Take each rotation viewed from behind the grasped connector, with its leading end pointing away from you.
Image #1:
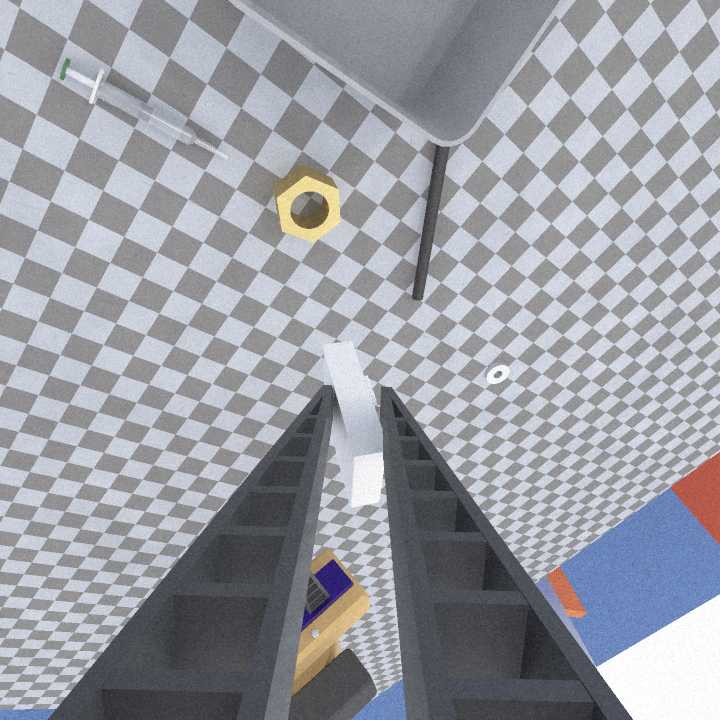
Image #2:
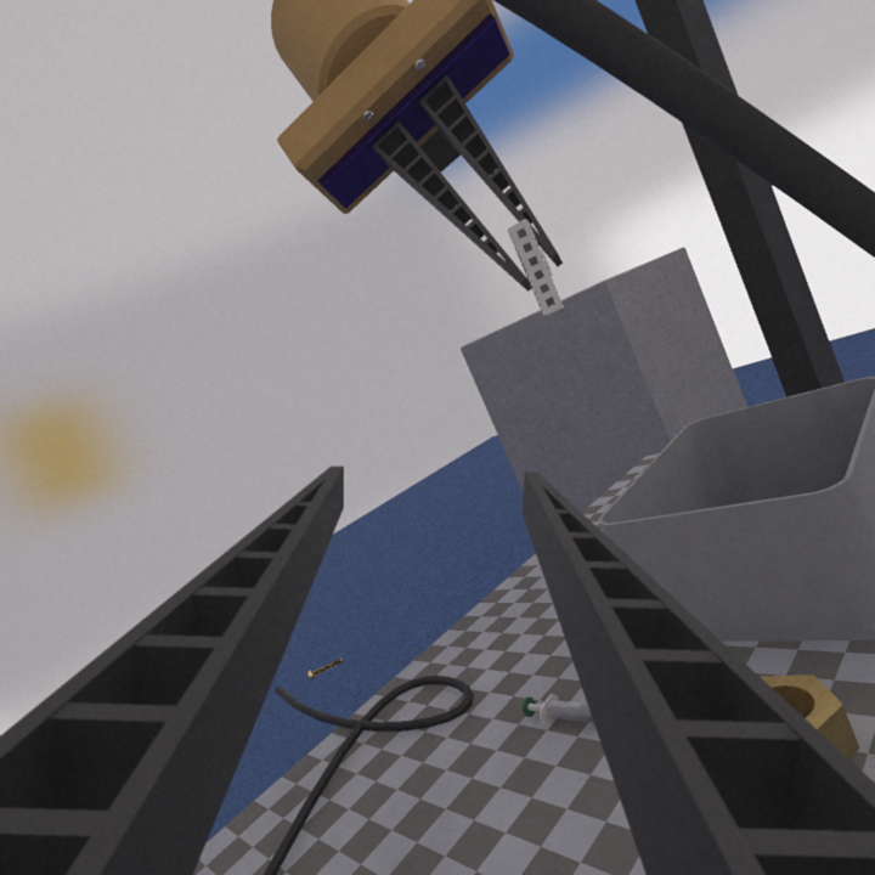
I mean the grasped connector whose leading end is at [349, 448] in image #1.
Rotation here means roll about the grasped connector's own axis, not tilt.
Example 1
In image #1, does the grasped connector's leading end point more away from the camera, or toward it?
Away

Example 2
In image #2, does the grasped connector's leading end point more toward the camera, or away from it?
Toward

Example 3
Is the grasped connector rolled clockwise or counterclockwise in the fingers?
Counterclockwise
